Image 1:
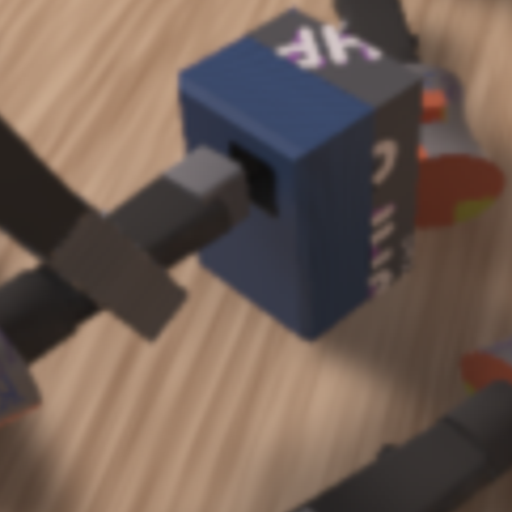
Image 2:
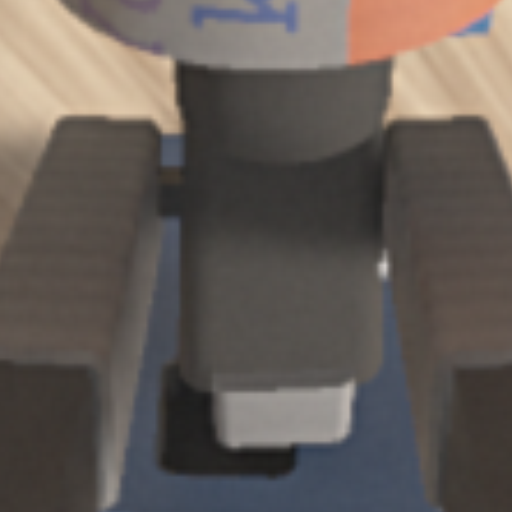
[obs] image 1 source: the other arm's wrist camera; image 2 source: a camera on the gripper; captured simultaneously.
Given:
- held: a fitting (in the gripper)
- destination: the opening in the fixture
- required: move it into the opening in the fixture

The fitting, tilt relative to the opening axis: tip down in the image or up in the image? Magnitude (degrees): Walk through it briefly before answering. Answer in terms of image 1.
Tip at (226, 181)
30 mm back along its center line: (93, 271)
If it were straight, that would be at (89, 267)
The difference has a component of 5.8 px down in the image
At about 6.27 px/mm, that's 5.8 / 6.27 = 0.9 mm
Its rear end leans asin(0.9 / 30) = 2° that way, so its tip points up in the image
Final answer: up, 2°
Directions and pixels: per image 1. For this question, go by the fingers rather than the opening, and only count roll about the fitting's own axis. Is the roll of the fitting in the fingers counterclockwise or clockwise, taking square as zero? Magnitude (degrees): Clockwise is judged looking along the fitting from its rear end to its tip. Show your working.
Across its tip, its midline runs from (222, 156) to (229, 204)
Square in the fingers, that would run from (224, 157) to (228, 204)
So it's rolled about 3° counterclockwise
Final answer: counterclockwise, 3°
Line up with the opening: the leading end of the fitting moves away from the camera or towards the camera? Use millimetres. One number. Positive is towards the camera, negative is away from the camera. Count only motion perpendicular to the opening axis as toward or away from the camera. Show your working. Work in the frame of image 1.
Image 1: tip at (226, 181), opening at (253, 179)
Image 2: tip at (279, 391), opening at (227, 416)
Let g be the gap along the axis, d the offset away from image 1's camera, and s the offset downward in image 1
s ≈ -2.3 mm
In image 1 it looks 4.0 mm out along the axis: 0.86 g + 0.5 d = 4.0
In image 2 it looks 4.4 mm across the axis (right is positive): 0.68 d - 0.73 s = 4.4
Solving: g = 2.3 mm, d = 4.0 mm
Final answer: 4.0
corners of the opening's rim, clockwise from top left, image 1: (228, 138), (275, 168), (277, 220), (232, 190)
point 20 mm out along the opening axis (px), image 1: (164, 236)
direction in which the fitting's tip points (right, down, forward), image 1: [0.67, -0.54, 0.51]
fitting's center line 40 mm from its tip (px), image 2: (283, 84)
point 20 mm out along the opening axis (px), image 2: (230, 294)
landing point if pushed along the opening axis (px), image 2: (278, 403)
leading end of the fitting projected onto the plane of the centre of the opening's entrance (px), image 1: (236, 174)
